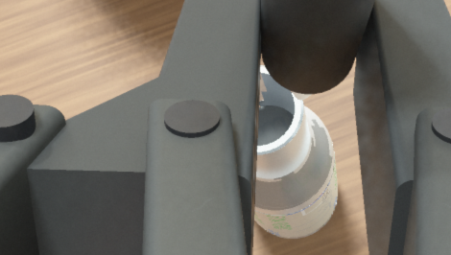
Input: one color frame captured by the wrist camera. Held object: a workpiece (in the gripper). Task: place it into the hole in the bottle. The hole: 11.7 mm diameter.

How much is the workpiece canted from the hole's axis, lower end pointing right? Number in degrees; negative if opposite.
-5

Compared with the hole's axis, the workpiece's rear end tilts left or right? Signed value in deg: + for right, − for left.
5

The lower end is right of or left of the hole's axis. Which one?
Right

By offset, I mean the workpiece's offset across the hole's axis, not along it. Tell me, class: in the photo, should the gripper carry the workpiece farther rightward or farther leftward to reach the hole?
It should carry it farther leftward.

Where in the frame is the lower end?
(301, 93)

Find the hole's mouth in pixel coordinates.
(257, 108)

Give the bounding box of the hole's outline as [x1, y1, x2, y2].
[219, 72, 295, 146]

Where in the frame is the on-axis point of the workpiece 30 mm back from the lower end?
(311, 30)

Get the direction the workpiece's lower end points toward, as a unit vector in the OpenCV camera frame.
[-0.02, 0.25, 0.97]

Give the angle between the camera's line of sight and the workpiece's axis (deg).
14°

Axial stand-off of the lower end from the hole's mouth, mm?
Can't tell exactly when looking along the axis: about 0 to 12 mm. A look from the side would help.

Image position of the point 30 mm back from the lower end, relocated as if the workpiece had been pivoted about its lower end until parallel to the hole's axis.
(287, 29)

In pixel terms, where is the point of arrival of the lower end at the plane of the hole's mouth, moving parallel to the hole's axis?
(304, 107)
